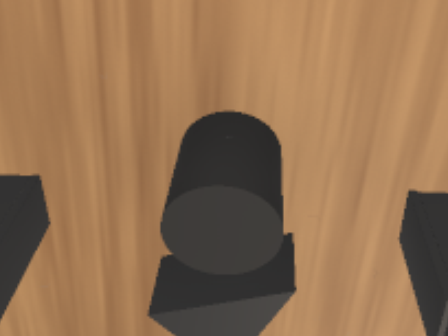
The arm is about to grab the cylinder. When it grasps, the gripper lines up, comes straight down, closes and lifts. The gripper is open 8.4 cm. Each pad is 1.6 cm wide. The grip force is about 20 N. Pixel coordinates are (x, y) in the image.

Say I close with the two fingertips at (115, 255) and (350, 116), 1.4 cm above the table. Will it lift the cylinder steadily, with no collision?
Yes.
